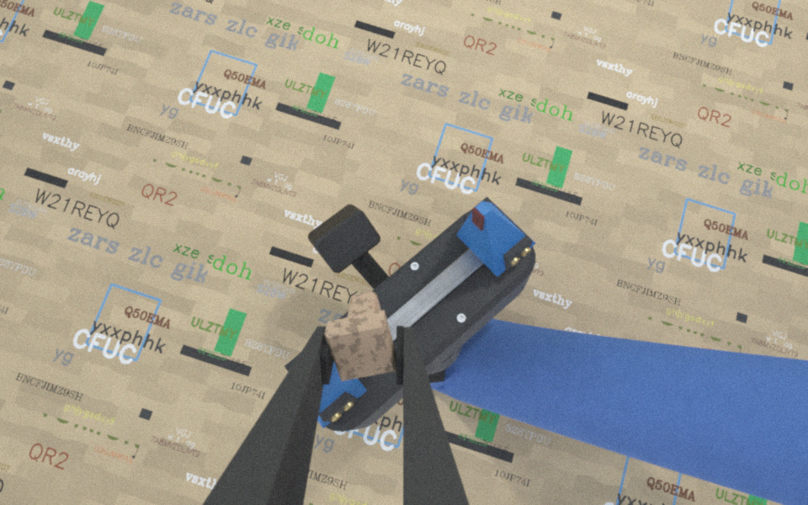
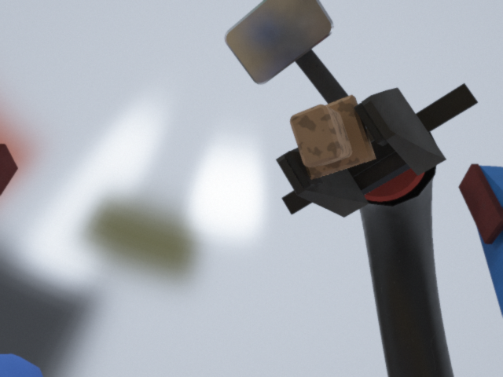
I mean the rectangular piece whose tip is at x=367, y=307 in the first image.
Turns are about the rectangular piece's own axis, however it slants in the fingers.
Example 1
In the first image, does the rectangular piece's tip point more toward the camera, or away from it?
away
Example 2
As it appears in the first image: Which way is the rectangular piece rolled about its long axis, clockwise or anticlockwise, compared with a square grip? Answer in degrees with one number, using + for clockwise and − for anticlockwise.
-13.7
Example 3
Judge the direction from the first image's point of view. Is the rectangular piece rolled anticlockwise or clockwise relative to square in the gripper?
anticlockwise
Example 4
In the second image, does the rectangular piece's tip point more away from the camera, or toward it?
toward
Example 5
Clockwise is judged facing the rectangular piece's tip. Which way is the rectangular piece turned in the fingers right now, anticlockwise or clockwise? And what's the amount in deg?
13.7° clockwise
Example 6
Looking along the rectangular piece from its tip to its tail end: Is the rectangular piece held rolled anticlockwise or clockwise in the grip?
clockwise
